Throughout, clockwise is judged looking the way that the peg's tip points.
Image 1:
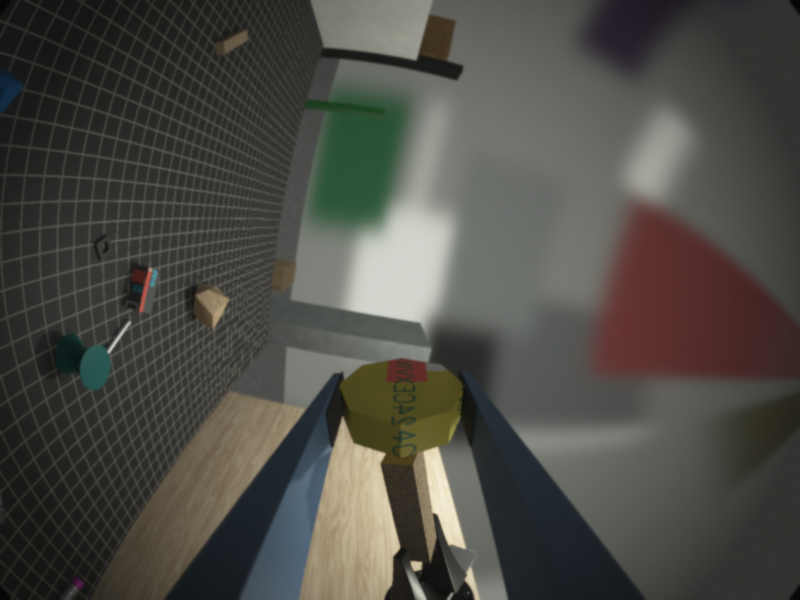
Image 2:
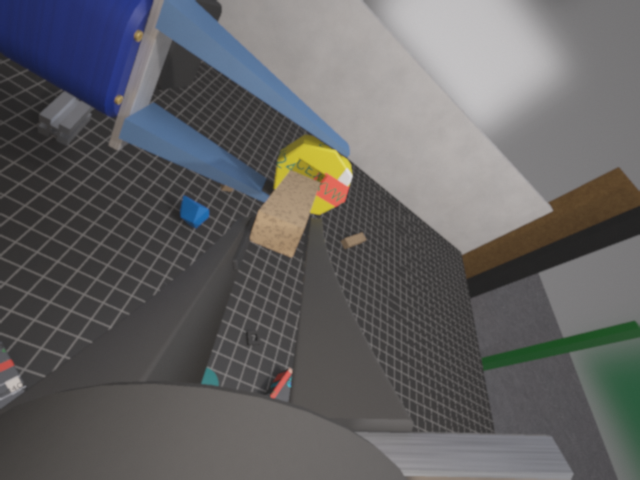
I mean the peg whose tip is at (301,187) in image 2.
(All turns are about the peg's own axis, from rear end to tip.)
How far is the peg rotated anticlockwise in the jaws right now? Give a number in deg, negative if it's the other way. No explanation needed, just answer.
-21
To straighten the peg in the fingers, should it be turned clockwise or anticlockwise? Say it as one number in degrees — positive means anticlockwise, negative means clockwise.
+21
